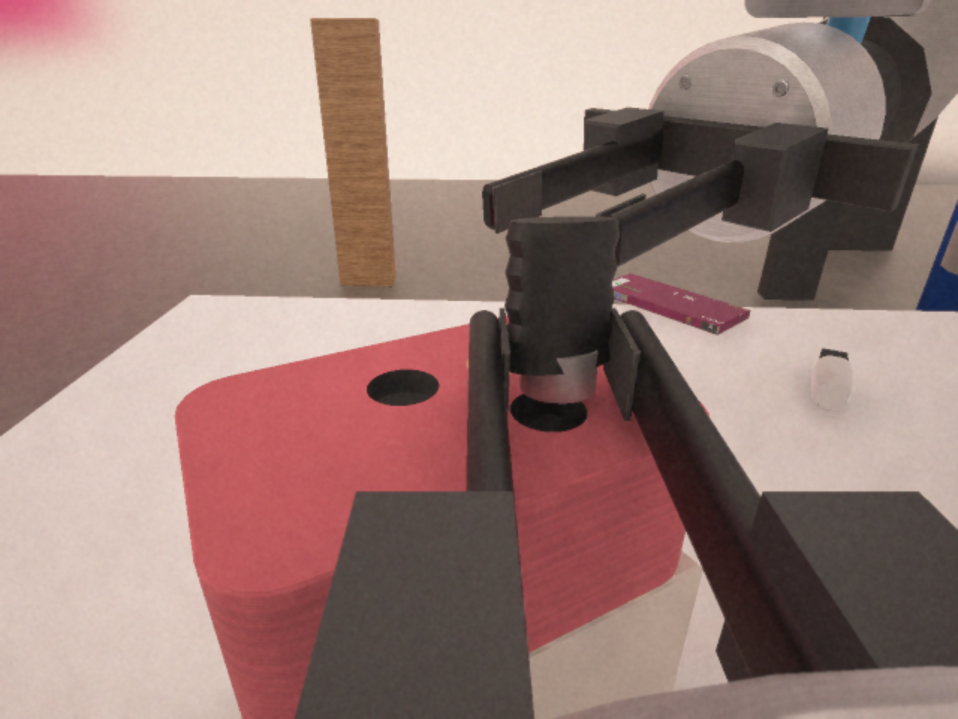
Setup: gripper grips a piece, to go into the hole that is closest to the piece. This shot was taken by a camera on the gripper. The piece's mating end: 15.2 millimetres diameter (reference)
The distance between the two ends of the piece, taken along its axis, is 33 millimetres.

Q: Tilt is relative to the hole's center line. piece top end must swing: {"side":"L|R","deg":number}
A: {"side":"R","deg":1.5}
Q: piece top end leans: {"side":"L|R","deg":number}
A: {"side":"L","deg":1.5}
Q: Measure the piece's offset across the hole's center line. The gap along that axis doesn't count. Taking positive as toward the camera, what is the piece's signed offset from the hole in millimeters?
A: -2.4 mm
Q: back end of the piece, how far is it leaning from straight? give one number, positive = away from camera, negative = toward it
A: +9.7°
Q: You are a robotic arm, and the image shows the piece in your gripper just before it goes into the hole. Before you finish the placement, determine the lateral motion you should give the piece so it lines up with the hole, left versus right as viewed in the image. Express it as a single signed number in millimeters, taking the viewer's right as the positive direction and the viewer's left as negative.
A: -1.4 mm
